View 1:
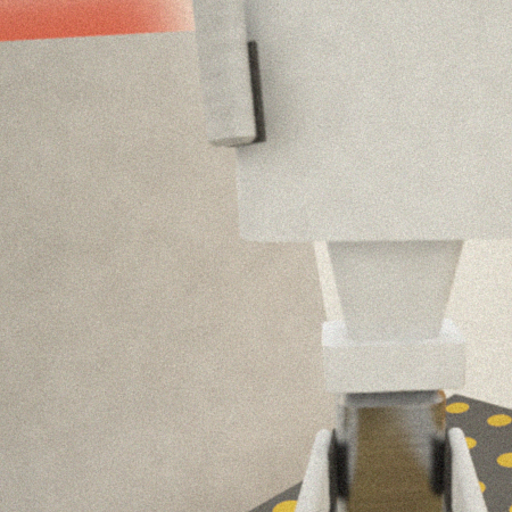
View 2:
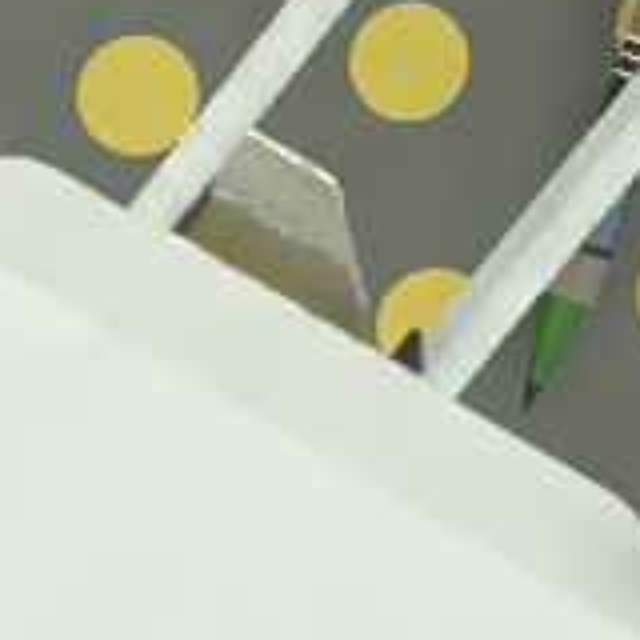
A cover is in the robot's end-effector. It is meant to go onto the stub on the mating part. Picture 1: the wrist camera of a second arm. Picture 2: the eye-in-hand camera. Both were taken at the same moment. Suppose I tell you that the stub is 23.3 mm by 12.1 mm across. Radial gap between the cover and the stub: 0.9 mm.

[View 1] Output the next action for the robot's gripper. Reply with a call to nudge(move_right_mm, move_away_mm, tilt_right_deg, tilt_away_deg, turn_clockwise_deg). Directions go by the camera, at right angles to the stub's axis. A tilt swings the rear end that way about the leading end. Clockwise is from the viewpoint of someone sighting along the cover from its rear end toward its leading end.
nudge(-0.2, -0.3, 0, 0, 0)
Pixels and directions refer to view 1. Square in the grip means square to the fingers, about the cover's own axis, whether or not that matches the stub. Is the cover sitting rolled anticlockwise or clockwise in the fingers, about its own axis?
clockwise
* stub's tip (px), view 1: (390, 385)
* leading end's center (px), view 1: (391, 376)
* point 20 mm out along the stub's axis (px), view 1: (390, 293)
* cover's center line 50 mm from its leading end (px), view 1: (394, 128)
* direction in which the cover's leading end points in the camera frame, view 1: [-0.01, 0.95, 0.31]
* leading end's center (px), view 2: (248, 392)
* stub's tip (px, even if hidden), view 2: (253, 386)
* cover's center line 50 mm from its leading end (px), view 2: (241, 552)
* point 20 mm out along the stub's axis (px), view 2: (252, 440)
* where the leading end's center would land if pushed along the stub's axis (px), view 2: (248, 388)
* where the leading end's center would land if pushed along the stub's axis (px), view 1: (391, 385)
